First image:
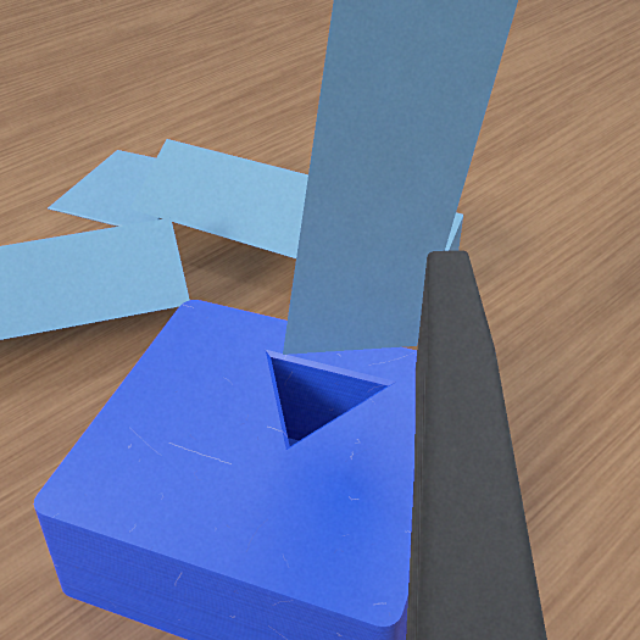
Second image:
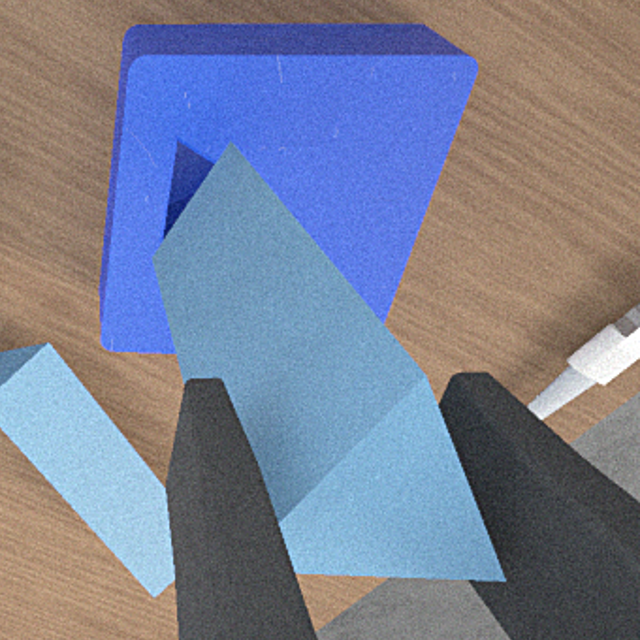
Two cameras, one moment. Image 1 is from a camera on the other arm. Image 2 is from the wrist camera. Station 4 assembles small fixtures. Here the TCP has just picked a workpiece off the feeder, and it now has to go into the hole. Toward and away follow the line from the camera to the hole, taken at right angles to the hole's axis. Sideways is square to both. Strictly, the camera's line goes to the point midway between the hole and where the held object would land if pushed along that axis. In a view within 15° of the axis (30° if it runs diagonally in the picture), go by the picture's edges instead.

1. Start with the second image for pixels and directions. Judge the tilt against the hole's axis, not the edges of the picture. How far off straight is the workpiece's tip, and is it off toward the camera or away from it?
7°, away from the camera
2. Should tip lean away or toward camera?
toward
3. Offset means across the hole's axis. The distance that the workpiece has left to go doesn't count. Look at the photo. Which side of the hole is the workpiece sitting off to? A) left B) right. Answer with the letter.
B
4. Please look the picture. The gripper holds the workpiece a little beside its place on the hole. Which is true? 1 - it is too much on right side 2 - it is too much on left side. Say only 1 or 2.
1
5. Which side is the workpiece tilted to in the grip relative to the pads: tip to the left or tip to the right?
Right
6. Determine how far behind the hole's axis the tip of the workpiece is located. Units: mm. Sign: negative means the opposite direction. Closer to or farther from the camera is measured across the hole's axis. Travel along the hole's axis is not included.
-5
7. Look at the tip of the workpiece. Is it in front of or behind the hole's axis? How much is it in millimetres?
In front, 5 mm
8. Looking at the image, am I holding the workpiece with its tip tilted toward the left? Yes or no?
Yes
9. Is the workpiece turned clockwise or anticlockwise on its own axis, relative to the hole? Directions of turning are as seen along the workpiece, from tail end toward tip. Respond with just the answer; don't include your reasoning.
Clockwise
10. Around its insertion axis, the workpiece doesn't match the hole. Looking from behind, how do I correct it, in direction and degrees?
Counter-clockwise by 28°
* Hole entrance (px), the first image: (316, 391)
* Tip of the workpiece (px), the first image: (341, 322)
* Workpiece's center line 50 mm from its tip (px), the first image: (385, 106)
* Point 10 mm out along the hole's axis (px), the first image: (316, 359)
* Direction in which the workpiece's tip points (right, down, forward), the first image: [-0.10, 0.73, 0.68]
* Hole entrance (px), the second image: (204, 203)
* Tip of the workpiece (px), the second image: (221, 220)
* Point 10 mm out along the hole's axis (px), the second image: (209, 221)
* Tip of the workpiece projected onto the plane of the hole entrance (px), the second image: (208, 181)
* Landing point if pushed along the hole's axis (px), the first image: (338, 397)
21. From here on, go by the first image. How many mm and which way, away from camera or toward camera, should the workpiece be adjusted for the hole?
2 mm away from the camera.
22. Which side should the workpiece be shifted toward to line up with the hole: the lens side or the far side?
the far side
